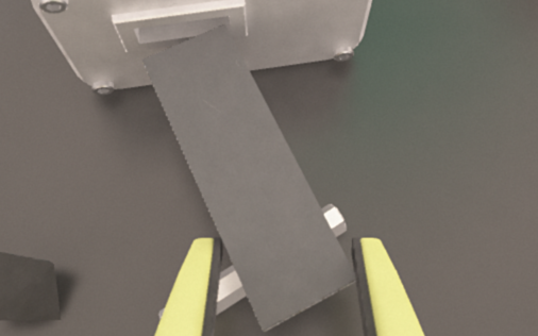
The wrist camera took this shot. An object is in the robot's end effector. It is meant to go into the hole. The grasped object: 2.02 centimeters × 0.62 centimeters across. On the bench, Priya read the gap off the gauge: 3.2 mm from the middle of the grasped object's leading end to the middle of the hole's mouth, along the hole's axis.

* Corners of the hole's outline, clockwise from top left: [133, 28], [228, 15], [230, 31], [139, 43]
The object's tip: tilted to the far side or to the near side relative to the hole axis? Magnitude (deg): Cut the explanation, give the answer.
0°
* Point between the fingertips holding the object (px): [287, 244]
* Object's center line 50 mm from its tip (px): [284, 251]
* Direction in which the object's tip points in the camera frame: [-0.45, -0.80, 0.40]
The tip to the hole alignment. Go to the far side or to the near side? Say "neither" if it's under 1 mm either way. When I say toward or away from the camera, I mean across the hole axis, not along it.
Near side
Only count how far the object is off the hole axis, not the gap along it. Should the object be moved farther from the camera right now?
No
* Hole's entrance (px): [183, 30]
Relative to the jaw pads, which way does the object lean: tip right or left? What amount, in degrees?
Left, 27°
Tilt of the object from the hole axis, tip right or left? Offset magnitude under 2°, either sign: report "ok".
Left
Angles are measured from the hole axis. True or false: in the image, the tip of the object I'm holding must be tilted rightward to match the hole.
True
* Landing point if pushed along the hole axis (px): [184, 34]
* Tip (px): [185, 46]
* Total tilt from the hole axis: 18°
